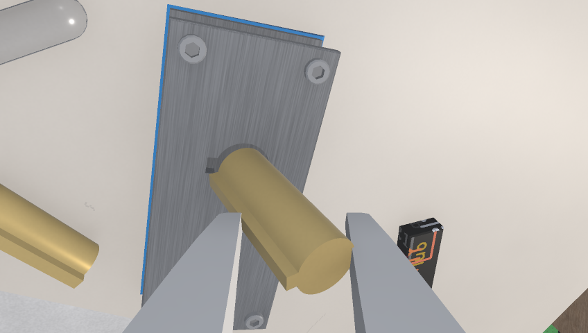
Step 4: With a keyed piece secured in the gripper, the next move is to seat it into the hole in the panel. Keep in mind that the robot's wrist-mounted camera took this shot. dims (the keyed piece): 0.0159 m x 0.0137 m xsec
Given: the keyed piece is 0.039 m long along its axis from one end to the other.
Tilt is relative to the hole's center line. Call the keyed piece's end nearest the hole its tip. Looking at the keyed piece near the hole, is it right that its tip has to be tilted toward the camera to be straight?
No
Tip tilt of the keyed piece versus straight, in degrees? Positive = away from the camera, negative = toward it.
-8°
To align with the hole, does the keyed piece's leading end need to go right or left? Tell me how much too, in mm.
0.3 mm right
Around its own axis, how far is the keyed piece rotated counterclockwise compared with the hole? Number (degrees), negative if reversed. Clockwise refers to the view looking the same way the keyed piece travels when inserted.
+13
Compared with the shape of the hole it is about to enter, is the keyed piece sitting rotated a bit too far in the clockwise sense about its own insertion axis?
No
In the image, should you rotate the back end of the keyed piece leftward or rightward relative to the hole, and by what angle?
Leftward, 15°
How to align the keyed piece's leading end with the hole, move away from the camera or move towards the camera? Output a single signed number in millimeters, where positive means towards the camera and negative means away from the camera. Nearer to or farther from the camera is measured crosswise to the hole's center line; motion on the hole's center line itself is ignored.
-0.4
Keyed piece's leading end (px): (242, 171)
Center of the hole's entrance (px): (242, 168)
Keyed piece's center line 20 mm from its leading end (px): (279, 212)
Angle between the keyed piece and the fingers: 32 degrees
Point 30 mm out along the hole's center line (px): (263, 235)
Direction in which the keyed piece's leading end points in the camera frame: [-0.51, -0.47, 0.72]
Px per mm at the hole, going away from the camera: 3.3
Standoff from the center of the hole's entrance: 2.2 mm
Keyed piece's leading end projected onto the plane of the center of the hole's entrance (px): (241, 167)
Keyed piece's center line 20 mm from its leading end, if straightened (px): (254, 213)
